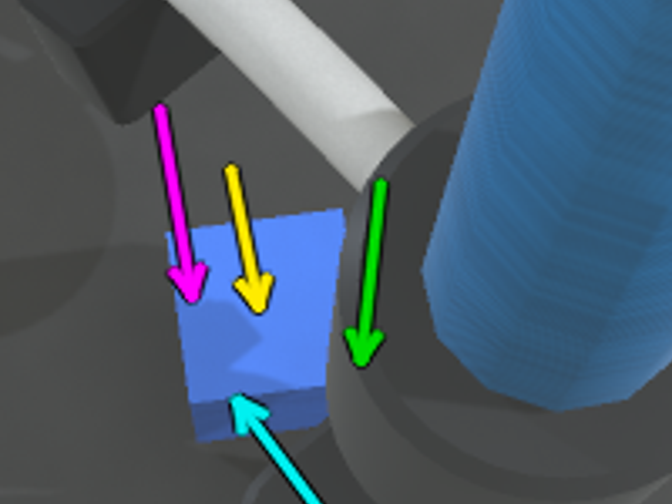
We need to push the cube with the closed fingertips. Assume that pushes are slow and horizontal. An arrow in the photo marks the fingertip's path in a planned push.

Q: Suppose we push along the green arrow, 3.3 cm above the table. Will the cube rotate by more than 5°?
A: Yes.

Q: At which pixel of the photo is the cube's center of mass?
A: [266, 330]

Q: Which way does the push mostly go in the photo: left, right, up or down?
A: down
